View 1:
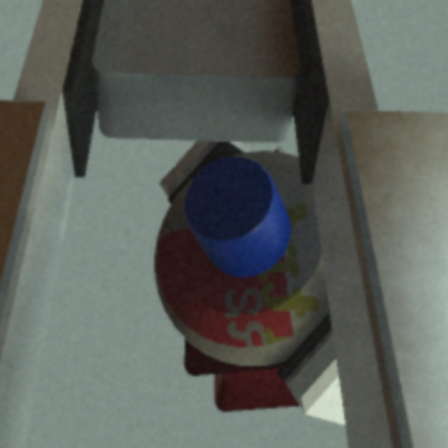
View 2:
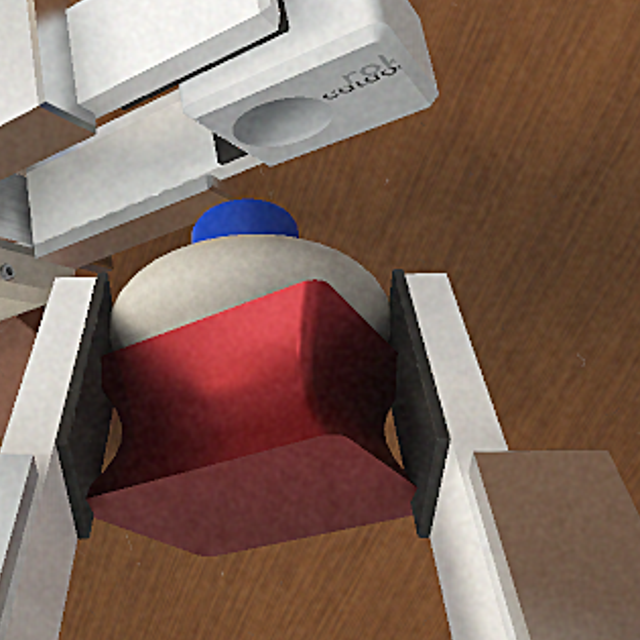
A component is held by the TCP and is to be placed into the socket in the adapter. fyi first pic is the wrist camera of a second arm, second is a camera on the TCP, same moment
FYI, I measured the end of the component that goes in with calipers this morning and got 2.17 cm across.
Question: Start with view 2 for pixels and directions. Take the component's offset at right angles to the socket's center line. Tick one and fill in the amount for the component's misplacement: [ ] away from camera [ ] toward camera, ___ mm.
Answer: Toward camera, 2 mm

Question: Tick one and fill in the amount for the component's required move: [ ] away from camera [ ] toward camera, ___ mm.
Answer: Away from camera, 2 mm

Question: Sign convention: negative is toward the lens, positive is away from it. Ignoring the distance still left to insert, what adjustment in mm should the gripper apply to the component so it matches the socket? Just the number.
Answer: 2

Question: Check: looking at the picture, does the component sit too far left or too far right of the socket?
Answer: Too far left

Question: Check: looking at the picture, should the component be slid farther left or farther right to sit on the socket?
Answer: Farther right

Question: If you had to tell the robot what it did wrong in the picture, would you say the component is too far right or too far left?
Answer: I'd say it's too far left.

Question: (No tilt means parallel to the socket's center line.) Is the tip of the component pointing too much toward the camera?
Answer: No

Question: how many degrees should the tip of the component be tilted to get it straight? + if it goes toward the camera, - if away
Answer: +19°

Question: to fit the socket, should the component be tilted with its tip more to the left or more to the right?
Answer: left

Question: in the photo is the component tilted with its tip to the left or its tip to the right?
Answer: right

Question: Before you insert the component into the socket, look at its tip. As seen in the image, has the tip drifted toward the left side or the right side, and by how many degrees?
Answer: The right side, 4 degrees
